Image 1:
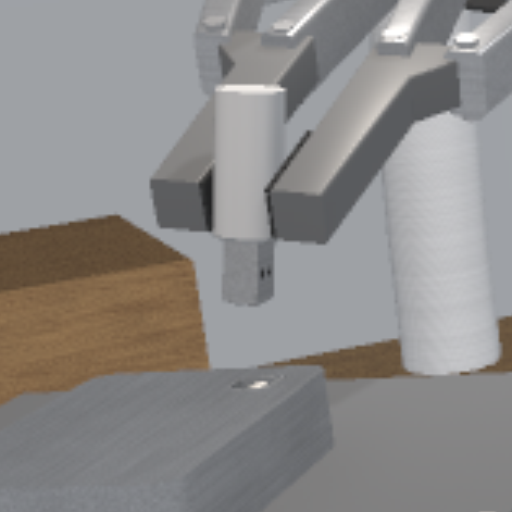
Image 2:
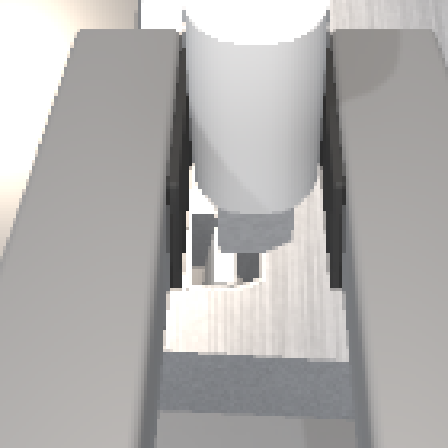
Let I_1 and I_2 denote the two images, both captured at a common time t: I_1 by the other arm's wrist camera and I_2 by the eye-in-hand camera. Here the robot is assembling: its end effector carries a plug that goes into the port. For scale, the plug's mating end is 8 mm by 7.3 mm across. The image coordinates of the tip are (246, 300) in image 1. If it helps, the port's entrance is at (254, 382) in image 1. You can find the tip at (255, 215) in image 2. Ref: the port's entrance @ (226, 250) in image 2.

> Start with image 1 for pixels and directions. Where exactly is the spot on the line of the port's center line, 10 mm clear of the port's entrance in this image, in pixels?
(246, 329)
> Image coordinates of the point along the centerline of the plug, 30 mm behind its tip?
(249, 137)
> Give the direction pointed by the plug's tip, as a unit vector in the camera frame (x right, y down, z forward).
[-0.04, 0.97, 0.23]
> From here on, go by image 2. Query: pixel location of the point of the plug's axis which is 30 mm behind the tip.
(255, 40)
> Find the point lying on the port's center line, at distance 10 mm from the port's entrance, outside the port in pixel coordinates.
(239, 203)
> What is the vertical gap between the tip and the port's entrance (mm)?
15 mm
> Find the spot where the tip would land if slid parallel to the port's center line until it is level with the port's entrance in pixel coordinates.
(234, 285)
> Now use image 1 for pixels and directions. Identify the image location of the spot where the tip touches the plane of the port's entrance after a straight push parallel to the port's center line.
(258, 377)
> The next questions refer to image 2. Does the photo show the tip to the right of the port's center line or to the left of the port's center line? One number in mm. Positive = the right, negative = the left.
2
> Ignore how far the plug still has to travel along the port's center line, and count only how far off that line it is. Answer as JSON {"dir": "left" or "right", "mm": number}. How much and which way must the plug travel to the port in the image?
{"dir": "left", "mm": 2}
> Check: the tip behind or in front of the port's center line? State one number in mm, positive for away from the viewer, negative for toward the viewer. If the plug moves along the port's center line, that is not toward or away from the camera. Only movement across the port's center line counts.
-3
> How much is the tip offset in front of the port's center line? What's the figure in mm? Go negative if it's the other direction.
3
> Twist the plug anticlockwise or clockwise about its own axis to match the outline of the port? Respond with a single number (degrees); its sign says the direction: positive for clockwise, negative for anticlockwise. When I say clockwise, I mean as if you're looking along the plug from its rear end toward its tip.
-1
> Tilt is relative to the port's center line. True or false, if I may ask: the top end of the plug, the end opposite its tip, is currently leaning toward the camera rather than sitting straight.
True
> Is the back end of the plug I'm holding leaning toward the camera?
Yes.
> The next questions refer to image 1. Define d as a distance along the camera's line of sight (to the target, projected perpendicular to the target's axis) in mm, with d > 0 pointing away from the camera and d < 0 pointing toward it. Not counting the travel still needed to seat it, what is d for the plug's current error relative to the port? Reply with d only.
4
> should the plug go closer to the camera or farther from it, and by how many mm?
closer to the camera, 4 mm
